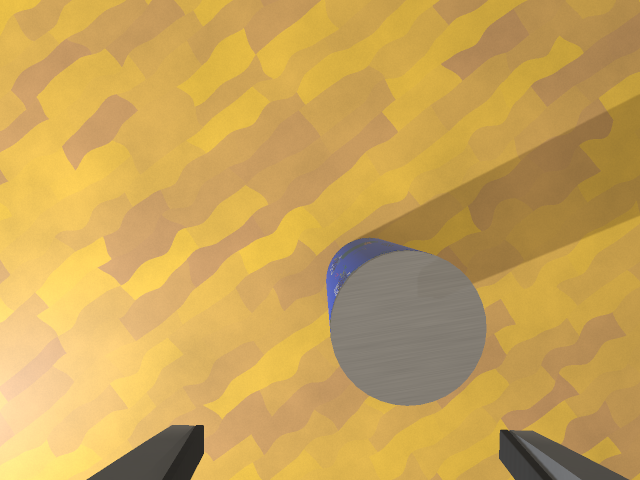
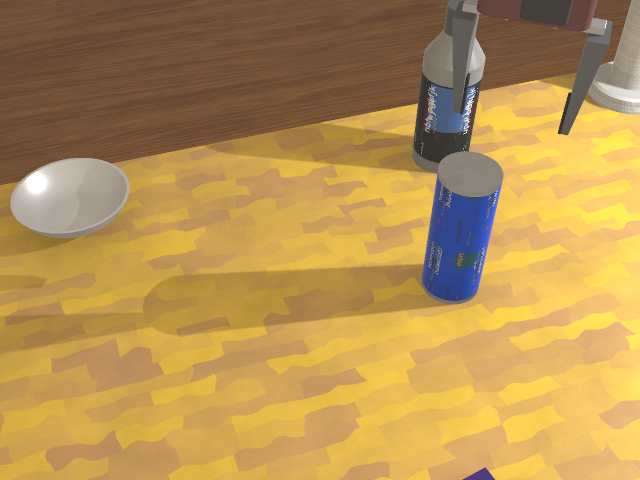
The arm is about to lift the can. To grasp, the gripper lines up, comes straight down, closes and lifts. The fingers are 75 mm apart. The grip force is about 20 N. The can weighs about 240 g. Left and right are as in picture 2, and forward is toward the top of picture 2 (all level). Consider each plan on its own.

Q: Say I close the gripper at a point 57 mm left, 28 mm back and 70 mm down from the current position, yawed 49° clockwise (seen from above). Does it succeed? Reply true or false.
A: false

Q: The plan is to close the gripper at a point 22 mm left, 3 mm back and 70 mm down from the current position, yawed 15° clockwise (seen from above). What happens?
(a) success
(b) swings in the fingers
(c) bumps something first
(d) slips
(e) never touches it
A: a

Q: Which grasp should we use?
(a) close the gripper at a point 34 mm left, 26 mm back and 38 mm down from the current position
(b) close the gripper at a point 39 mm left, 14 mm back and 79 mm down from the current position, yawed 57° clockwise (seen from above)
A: (b)

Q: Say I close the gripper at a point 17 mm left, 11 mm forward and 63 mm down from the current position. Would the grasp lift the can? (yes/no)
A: no

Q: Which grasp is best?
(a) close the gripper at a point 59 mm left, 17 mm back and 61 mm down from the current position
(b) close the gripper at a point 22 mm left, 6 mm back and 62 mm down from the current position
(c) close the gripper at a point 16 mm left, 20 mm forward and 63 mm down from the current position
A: (b)

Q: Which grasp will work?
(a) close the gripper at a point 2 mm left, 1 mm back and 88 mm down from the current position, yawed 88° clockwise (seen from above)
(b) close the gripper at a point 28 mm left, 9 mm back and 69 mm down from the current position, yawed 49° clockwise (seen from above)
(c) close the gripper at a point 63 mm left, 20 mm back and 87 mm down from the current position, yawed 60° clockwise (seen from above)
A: (b)
